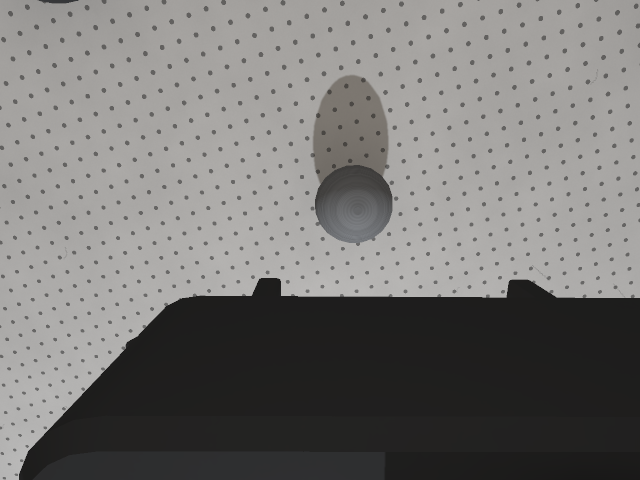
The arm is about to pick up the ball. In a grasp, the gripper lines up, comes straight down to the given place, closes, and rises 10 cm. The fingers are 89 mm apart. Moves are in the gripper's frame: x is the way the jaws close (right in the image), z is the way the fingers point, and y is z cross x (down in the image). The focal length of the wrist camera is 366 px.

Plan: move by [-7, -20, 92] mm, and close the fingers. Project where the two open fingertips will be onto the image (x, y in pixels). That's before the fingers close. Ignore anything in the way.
[282, 205] and [425, 206]

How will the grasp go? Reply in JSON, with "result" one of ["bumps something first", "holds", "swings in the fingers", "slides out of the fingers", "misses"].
{"result": "holds"}

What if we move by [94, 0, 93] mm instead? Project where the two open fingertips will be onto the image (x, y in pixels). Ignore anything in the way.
[441, 237] and [579, 238]

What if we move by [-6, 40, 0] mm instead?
[269, 382] and [480, 382]

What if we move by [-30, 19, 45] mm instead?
[233, 293] and [402, 294]

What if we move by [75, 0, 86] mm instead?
[415, 240] and [557, 241]
